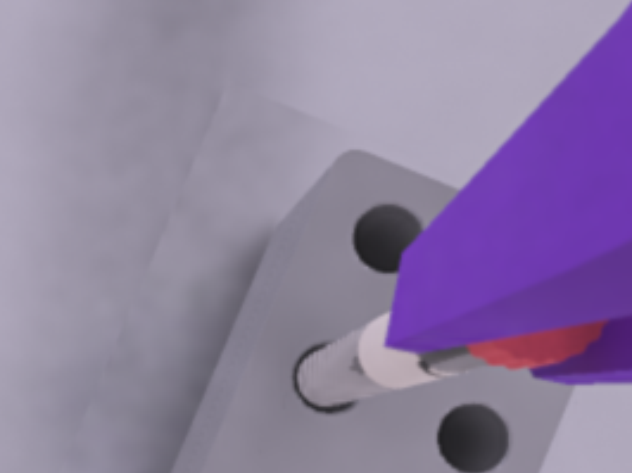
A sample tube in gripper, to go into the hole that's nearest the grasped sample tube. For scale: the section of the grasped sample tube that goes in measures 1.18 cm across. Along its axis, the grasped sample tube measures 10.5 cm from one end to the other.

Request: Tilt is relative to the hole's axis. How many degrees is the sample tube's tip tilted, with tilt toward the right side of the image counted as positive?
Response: 2.0°
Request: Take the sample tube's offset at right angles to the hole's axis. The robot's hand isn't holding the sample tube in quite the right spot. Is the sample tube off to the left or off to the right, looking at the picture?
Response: It's off to the left.
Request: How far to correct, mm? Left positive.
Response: -2 mm
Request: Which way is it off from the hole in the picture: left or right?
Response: Left
